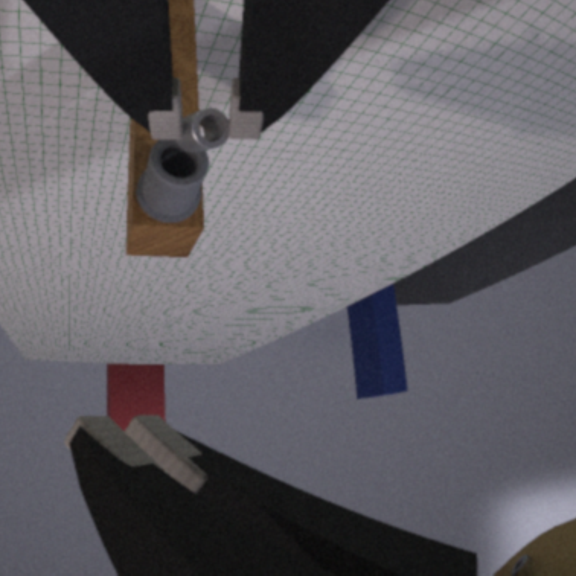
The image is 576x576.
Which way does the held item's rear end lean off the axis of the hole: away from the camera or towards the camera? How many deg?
towards, 22°
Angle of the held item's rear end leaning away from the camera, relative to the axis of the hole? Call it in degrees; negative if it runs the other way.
-22
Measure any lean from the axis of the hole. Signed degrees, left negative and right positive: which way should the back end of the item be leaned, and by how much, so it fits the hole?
-17°
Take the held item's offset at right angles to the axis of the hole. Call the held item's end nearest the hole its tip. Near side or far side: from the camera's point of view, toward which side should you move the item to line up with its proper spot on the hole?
Near side
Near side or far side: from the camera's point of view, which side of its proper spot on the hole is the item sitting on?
Far side
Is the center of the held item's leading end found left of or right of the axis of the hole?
right
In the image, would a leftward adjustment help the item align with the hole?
Yes
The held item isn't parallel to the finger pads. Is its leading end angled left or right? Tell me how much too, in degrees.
left, 22°
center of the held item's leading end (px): [192, 133]
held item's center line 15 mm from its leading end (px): [210, 128]
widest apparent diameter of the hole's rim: 38 px
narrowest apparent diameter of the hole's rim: 32 px
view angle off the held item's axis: 22°
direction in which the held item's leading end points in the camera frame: [-0.37, -0.04, 0.93]
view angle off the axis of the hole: 32°
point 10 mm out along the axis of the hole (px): [185, 142]
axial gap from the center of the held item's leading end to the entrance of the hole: 5.8 mm
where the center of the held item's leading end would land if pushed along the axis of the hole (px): [189, 143]
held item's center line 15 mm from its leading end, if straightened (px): [202, 106]
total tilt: 28°
